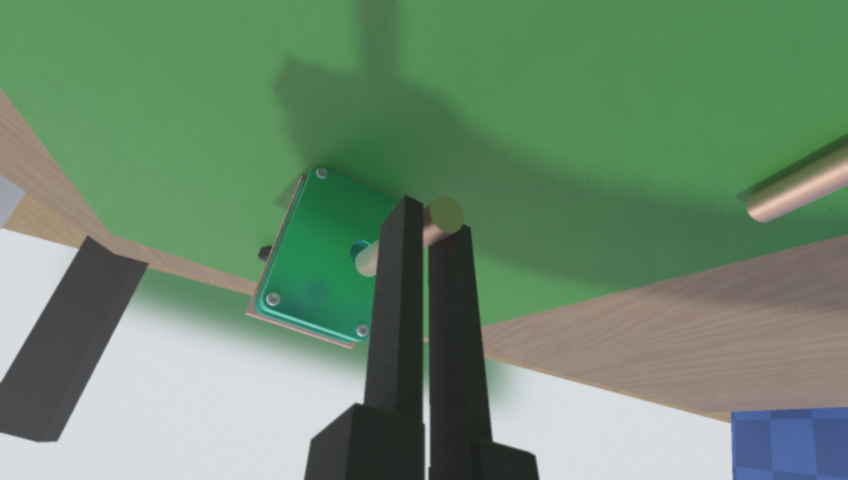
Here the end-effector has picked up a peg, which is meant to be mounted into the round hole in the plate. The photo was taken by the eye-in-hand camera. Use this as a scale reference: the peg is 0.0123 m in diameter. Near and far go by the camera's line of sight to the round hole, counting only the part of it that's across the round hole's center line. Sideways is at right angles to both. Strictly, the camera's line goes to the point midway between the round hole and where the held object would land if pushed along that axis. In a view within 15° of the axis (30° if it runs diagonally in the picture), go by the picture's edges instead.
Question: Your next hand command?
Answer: Shift the peg 5.7 mm up in the image and 18.2 mm away from the camera. Then guide it straight in.
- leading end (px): (368, 263)
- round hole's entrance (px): (362, 253)
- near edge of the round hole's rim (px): (352, 259)
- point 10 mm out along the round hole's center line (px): (369, 249)
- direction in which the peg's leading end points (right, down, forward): [-0.45, 0.26, 0.86]
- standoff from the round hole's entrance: 39.2 mm
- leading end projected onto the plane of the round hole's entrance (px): (339, 278)
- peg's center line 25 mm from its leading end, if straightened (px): (391, 250)
